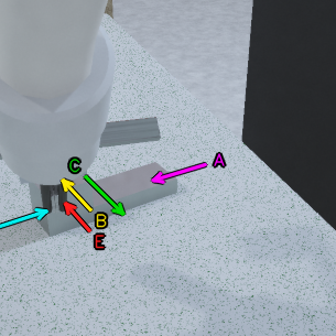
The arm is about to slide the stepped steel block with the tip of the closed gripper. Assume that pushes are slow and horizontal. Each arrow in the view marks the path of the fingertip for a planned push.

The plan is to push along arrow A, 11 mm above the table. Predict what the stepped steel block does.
It slides along with almost no turn.
